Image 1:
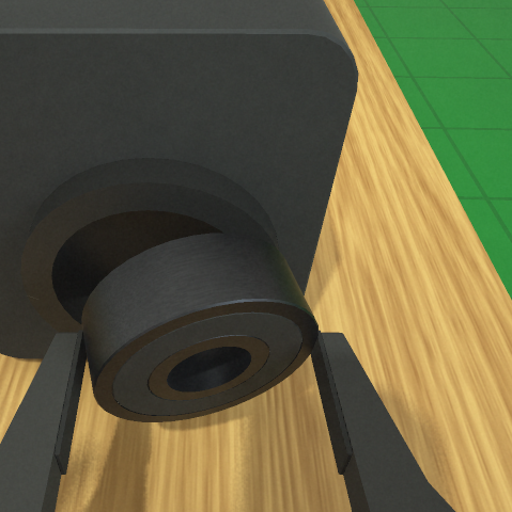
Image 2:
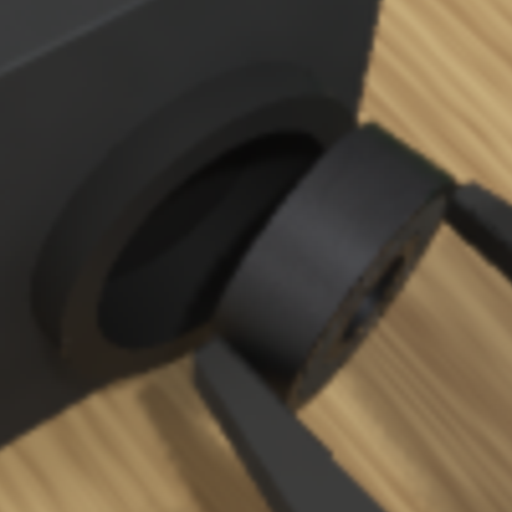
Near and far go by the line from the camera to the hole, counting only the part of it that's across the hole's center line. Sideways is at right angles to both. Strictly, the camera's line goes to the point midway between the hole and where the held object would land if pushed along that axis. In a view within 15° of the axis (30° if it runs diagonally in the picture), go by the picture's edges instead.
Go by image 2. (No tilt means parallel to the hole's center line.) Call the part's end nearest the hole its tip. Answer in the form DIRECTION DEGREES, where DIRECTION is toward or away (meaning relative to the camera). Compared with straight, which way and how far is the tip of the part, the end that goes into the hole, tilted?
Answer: toward 13
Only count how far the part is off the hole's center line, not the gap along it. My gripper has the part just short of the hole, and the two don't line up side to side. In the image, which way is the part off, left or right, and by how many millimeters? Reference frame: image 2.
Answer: Right, 8.2 mm
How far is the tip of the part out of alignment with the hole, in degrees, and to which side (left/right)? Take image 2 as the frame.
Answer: 10 degrees, left
